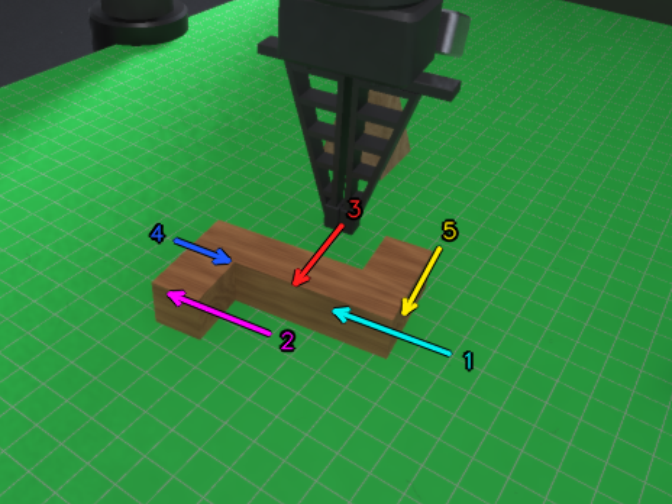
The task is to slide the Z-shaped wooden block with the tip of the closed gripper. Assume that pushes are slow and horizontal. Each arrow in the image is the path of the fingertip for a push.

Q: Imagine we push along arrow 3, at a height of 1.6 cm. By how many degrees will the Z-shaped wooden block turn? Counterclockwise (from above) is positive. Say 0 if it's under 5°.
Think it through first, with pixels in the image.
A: The push goes from [341, 225] to [295, 283].
In the image, it goes mostly down.
The center of mass is at [297, 285]. Projected to the push's height, it's at [297, 280].
The push's line passes through the center of mass.
Pushing down, through the center of mass, slides it with almost no turn.
Answer: 0
